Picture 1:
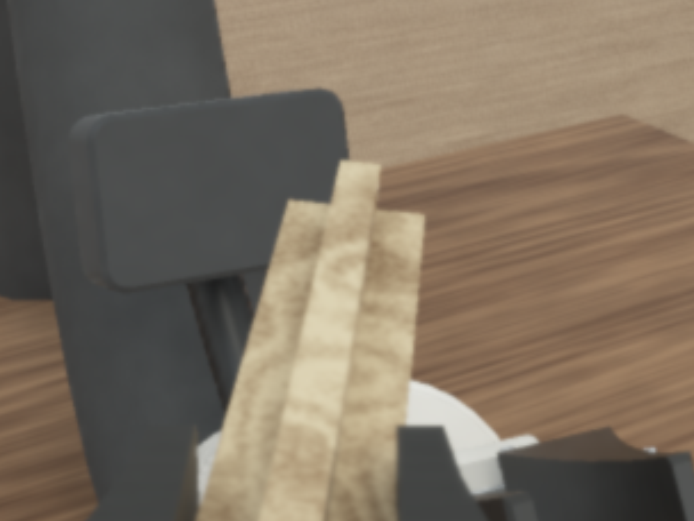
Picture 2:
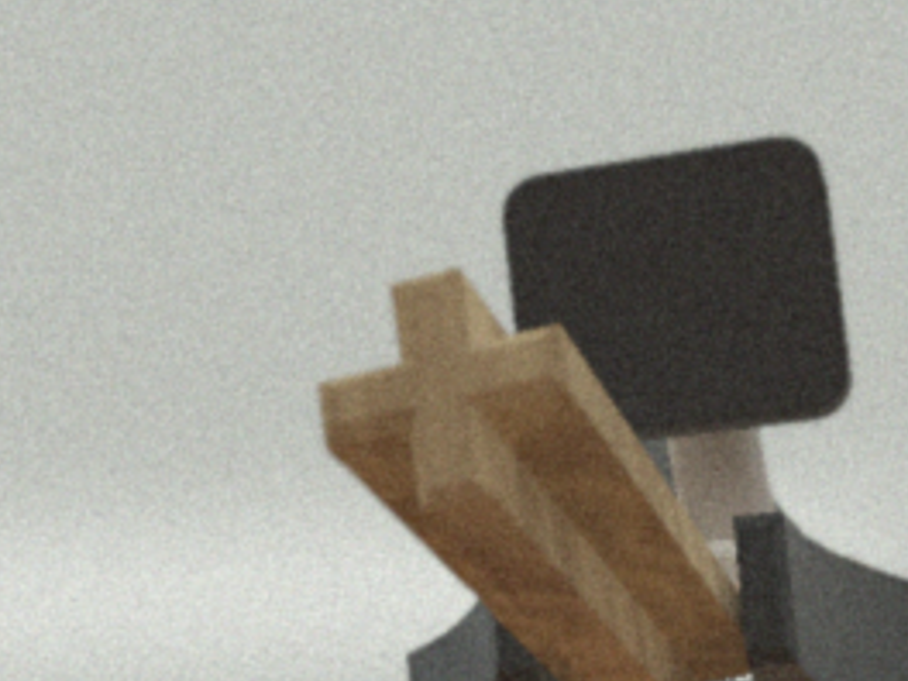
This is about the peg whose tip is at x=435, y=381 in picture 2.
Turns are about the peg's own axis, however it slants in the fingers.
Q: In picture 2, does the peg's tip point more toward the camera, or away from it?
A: toward

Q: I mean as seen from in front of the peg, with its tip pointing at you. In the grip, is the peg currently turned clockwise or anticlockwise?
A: anticlockwise

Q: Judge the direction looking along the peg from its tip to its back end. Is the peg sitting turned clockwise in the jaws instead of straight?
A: no

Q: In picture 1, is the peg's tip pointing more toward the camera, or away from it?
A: away

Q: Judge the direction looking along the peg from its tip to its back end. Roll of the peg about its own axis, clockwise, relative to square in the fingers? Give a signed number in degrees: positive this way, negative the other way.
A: -4.9
